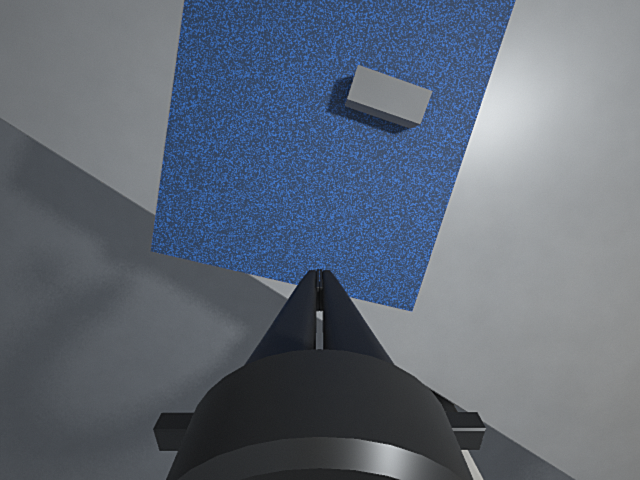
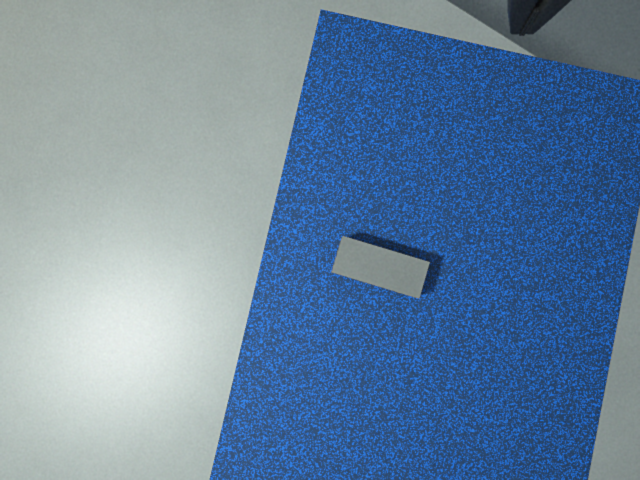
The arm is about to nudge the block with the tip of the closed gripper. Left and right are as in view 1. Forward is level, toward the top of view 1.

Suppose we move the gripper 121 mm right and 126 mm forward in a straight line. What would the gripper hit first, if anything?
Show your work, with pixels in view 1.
Path of the gripper's tip: (319, 280) to (578, 23)
Height above the table: 154 mm to 154 mm
Nothing is in the way.
Answer: Nothing
